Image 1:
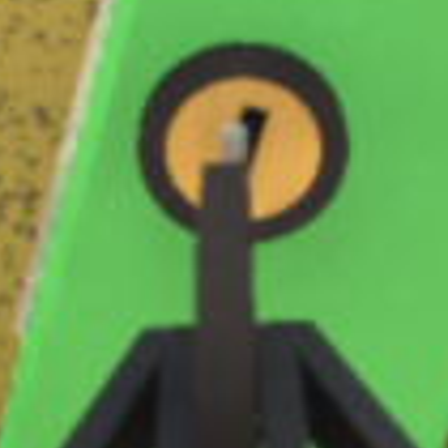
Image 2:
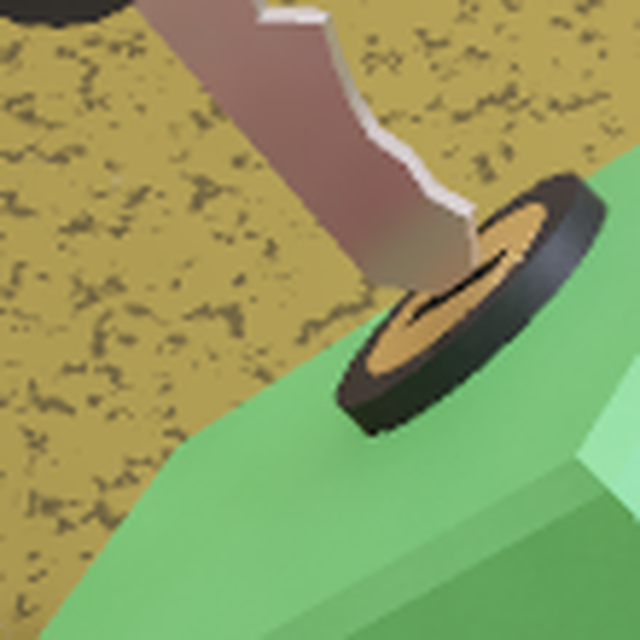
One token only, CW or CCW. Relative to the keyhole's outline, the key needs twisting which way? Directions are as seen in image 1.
CW
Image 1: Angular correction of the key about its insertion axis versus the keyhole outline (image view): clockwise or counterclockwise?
clockwise
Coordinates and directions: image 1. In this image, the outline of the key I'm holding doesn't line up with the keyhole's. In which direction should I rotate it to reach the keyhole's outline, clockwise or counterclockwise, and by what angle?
Clockwise, 18°.
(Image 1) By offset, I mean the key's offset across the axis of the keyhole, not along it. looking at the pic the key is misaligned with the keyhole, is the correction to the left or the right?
to the right
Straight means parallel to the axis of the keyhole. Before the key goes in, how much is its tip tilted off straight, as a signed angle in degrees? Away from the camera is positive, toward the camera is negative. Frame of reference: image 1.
+3°
